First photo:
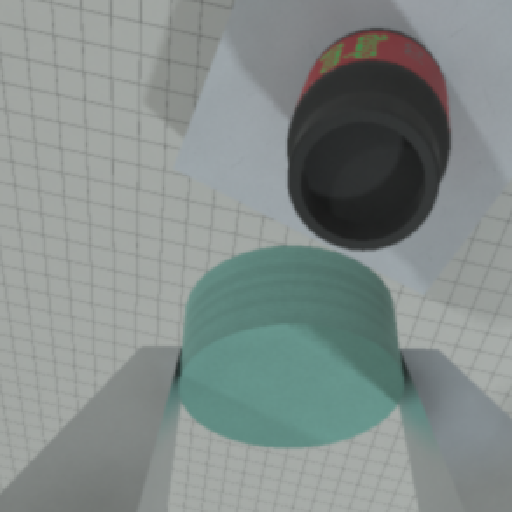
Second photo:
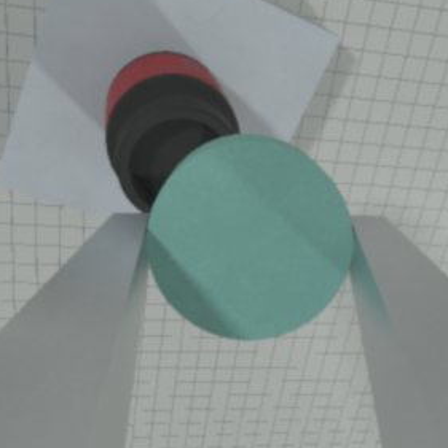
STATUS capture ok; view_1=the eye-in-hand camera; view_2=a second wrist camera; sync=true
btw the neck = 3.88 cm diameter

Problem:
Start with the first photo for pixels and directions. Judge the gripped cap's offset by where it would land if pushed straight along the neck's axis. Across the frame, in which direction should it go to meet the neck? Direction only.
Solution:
right
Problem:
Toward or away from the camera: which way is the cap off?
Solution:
Away from the camera
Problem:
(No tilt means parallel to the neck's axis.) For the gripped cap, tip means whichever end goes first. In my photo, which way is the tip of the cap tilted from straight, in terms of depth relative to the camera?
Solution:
Toward the camera
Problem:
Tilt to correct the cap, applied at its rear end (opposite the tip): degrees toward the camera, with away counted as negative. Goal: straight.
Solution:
14.2°
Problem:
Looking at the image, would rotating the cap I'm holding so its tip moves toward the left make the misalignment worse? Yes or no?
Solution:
Yes
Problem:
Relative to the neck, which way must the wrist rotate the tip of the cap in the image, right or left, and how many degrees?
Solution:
Right, 11.0 degrees
